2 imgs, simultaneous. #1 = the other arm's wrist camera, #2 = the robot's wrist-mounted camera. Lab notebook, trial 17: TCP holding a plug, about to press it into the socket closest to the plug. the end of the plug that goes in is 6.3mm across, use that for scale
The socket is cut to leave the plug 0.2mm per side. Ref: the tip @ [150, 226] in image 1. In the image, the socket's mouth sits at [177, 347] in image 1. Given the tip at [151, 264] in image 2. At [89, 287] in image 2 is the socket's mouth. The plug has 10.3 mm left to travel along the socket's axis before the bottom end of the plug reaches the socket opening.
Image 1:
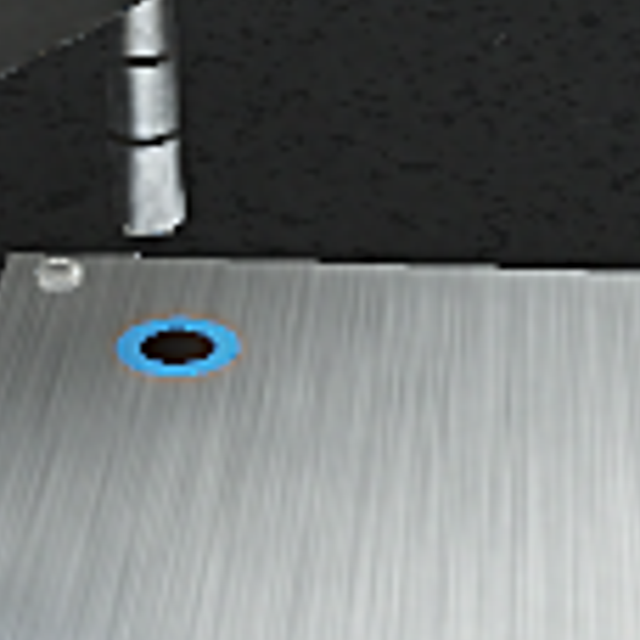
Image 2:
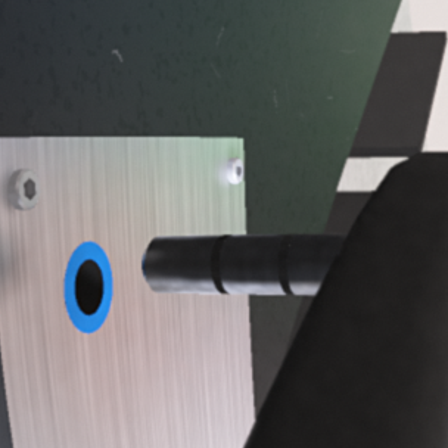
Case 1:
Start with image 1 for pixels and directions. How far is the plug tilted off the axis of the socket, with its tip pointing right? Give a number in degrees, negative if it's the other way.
2
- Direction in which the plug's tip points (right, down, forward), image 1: [0.04, 0.96, 0.29]
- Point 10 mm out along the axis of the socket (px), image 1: [175, 245]
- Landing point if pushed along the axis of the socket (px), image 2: [75, 264]
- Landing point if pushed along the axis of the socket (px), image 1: [152, 330]
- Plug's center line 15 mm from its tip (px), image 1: [141, 70]
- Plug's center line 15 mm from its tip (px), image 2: [275, 264]

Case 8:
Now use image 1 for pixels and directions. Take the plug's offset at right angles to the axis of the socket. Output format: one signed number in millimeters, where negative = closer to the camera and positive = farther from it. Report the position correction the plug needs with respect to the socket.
-3.4
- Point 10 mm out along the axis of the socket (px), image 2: [161, 288]

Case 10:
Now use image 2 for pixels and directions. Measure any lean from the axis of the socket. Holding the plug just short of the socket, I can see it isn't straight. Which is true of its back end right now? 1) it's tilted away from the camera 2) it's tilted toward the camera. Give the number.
2

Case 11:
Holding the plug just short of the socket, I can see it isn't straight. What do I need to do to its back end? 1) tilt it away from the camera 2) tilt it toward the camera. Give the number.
1
